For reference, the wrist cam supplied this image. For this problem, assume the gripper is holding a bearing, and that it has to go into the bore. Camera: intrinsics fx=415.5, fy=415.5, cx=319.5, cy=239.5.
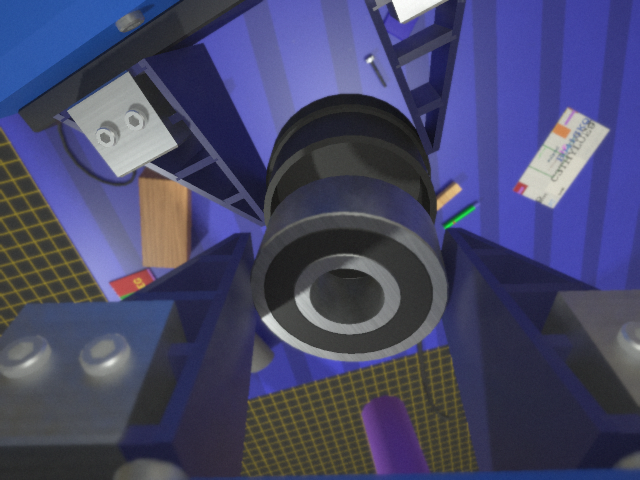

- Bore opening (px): (349, 217)
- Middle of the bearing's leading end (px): (349, 253)
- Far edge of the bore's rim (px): (352, 278)
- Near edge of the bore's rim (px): (345, 142)
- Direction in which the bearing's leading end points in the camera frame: [0.10, -0.57, 0.82]
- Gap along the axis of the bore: 11.4 mm
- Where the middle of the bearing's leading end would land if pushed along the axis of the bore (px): (348, 223)

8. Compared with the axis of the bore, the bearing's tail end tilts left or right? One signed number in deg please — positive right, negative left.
-4

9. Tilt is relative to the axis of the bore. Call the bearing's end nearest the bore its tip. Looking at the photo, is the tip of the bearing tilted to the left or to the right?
To the right.

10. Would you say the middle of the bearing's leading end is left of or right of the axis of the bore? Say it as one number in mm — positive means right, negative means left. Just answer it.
-0.4

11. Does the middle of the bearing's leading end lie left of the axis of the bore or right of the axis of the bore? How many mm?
0.4 mm left

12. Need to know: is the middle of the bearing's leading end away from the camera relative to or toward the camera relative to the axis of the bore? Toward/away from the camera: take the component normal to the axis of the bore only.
Away

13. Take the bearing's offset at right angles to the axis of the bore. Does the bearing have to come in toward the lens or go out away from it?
in
